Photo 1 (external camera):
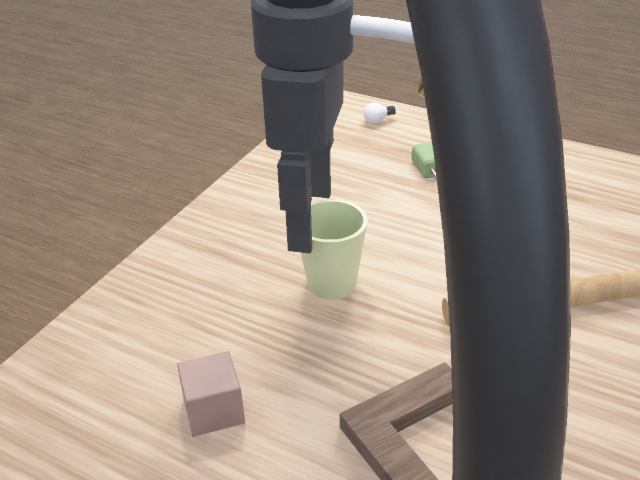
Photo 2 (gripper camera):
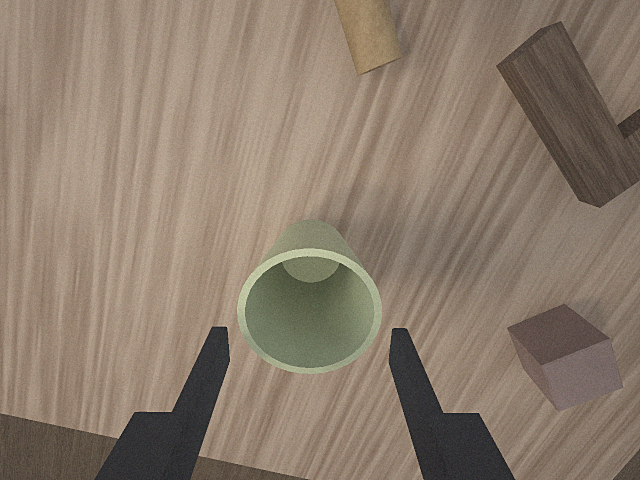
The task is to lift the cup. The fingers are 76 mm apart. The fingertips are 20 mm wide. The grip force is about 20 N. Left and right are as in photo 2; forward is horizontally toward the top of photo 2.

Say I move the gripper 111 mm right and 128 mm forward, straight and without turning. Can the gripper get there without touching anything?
No.

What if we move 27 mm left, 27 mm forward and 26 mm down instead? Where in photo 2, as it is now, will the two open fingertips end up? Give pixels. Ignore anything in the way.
(184, 268) and (331, 270)

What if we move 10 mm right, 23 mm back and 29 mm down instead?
(262, 344) and (394, 345)

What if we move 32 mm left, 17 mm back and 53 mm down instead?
(200, 313) and (320, 314)

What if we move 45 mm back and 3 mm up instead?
(236, 420) and (384, 420)
